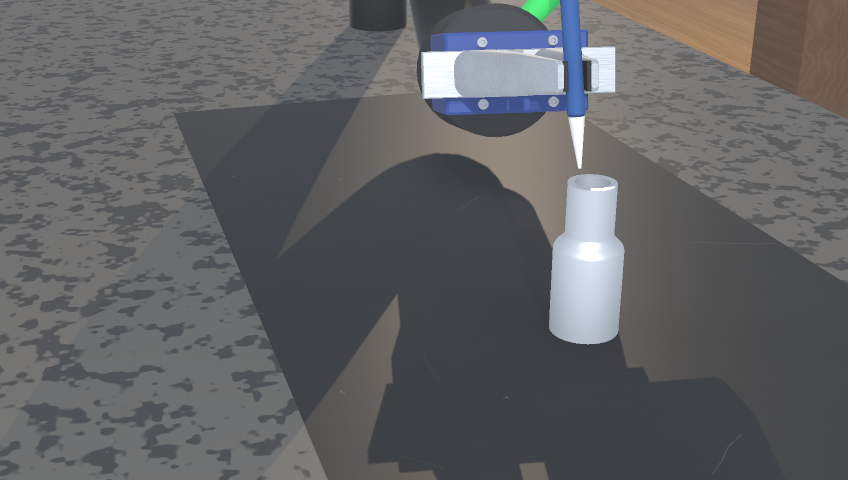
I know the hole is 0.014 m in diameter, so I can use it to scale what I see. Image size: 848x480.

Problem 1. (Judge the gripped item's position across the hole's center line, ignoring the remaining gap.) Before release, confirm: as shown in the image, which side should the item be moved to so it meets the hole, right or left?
Right
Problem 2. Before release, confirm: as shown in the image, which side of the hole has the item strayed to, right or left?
Left
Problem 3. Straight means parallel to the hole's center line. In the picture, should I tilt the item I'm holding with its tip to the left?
Yes
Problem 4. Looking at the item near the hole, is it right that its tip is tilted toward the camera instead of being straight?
Yes
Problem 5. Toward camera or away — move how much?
3.8 mm toward the camera.
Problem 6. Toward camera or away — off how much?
3.8 mm away from the camera.
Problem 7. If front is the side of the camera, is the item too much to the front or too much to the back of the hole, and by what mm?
Too much to the back, 3.8 mm.
